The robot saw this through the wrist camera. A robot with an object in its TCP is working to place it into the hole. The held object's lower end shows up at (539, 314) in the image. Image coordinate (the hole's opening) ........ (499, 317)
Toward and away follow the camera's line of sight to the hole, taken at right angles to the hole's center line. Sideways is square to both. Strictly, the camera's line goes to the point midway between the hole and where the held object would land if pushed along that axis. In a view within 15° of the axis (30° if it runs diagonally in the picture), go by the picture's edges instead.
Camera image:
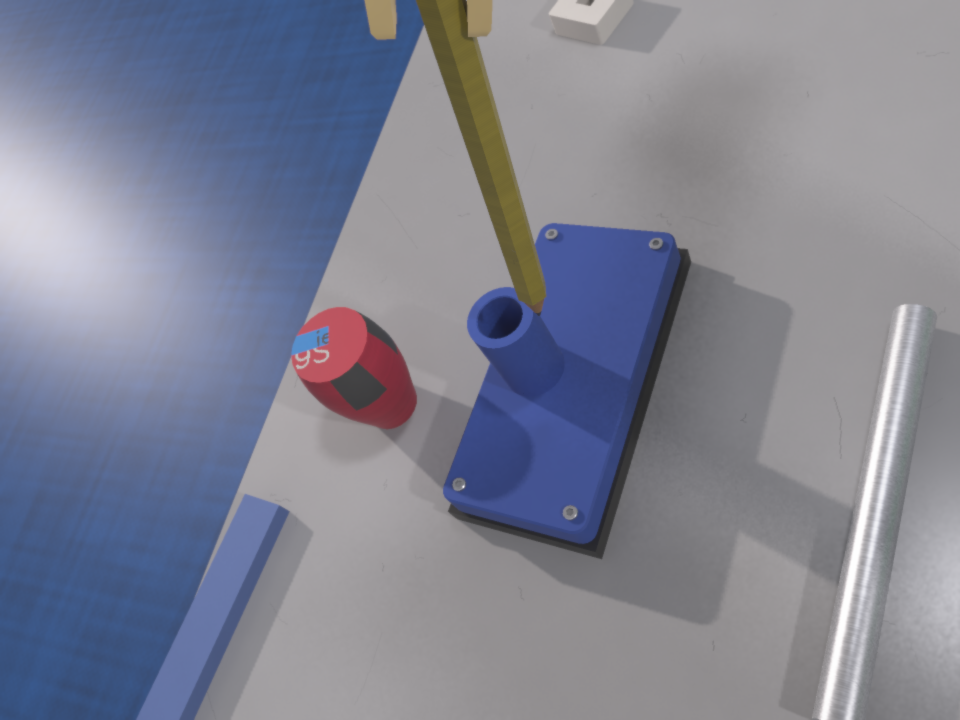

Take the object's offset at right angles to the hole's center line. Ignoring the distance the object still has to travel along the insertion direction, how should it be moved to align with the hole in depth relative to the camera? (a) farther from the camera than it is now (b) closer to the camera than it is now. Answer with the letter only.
a
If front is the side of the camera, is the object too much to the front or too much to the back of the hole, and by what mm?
Too much to the front, 18 mm.
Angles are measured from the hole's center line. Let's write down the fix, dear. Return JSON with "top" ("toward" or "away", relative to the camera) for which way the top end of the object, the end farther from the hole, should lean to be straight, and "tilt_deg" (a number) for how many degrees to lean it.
{"top": "away", "tilt_deg": 5.6}
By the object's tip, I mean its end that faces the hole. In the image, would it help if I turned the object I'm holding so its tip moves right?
Yes
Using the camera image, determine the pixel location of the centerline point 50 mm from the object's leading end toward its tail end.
(501, 193)
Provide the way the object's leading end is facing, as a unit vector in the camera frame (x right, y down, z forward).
[0.22, 0.44, 0.87]
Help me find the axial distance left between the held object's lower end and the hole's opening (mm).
16 mm
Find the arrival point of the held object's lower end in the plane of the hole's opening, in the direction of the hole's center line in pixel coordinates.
(556, 344)
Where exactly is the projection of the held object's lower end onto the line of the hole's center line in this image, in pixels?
(479, 287)
